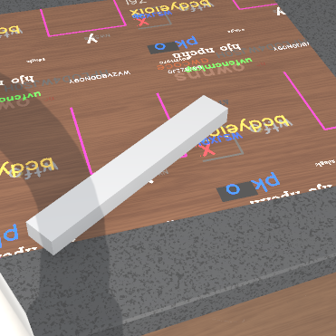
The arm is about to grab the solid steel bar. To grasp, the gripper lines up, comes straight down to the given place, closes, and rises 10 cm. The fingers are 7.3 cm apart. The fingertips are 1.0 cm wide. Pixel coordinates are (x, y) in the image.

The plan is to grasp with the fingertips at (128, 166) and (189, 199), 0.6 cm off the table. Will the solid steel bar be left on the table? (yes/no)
yes
